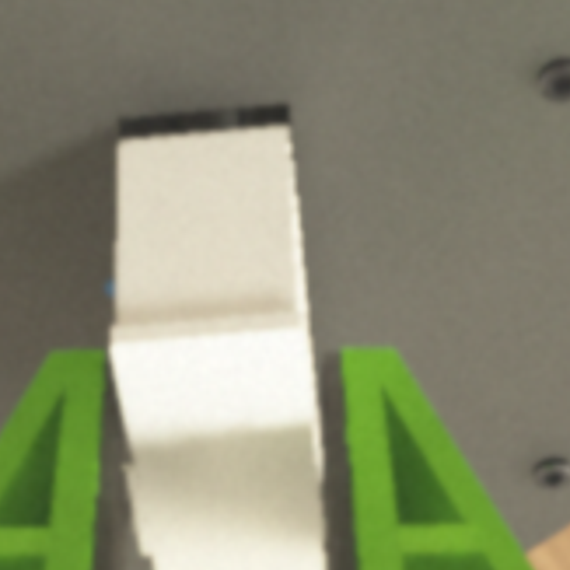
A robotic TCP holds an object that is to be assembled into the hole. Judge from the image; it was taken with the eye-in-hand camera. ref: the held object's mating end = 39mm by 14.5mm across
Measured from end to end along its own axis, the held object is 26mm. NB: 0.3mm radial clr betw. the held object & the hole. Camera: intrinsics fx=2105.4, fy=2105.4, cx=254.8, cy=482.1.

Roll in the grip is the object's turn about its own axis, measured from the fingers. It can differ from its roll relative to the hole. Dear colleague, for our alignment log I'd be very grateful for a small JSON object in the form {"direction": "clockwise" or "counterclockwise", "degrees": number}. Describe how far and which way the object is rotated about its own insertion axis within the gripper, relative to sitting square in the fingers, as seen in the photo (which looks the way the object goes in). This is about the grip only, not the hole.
{"direction": "counterclockwise", "degrees": 5.4}
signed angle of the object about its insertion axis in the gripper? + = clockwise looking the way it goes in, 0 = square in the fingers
-5.4°
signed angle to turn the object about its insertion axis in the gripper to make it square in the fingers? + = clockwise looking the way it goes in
+5.4°
